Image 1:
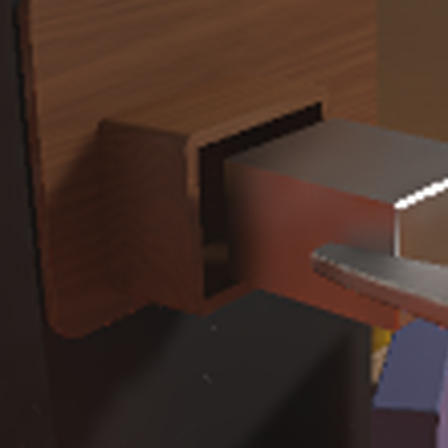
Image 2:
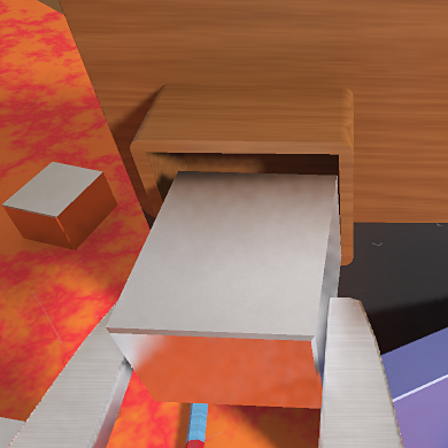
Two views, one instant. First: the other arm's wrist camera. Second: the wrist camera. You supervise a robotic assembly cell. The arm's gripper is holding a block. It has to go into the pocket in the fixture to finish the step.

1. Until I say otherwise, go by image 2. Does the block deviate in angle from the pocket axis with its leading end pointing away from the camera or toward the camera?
Toward

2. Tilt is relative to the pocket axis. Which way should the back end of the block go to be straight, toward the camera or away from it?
Toward the camera, by 2°.

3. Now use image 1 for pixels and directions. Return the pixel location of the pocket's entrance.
[265, 197]

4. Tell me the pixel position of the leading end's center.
[280, 194]

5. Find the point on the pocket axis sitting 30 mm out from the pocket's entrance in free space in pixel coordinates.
[375, 221]

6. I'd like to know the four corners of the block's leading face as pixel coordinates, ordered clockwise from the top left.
[223, 161], [330, 120], [331, 224], [228, 273]

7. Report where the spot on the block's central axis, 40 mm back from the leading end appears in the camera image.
[424, 234]

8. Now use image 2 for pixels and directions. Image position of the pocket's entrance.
[253, 210]

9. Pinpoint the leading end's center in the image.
[266, 214]

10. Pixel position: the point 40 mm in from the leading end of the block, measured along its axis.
[232, 344]

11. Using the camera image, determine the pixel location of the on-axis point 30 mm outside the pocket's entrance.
[234, 299]

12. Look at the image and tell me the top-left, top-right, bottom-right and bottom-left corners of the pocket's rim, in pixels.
[145, 152], [338, 154], [341, 257], [182, 256]

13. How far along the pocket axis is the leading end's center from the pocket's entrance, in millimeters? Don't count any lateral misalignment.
1.5 mm

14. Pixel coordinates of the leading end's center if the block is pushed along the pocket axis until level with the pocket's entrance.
[267, 210]

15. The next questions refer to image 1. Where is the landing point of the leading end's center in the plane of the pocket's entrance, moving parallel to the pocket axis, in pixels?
[275, 193]

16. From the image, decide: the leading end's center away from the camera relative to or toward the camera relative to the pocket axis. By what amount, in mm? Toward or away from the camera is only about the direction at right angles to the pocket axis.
Away, 3.3 mm

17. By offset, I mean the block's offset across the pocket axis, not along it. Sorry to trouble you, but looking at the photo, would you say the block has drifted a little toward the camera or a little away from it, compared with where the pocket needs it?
away

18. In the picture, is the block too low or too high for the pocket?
It's too high in the picture.

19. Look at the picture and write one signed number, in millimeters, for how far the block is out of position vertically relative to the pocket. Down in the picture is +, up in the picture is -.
-1.3 mm
